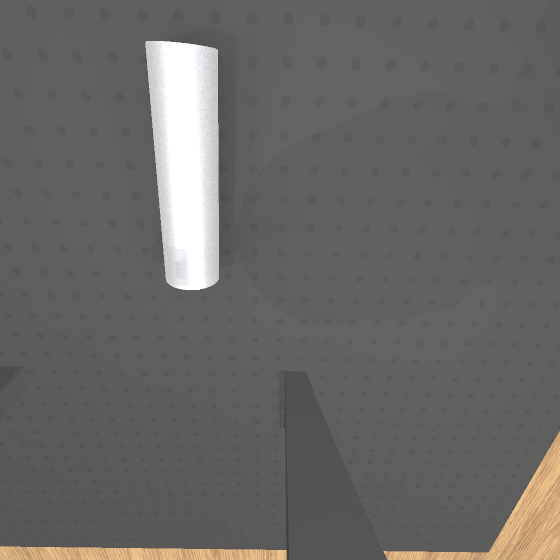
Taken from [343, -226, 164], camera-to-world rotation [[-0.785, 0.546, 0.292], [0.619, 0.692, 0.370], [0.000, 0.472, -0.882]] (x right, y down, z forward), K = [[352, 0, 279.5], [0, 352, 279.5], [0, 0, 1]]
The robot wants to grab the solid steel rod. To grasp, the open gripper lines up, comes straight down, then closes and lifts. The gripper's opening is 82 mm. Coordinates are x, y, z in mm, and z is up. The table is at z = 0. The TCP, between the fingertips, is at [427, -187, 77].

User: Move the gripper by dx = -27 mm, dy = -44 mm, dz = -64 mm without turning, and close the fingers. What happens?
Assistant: It's held firmly, and lifts cleanly.
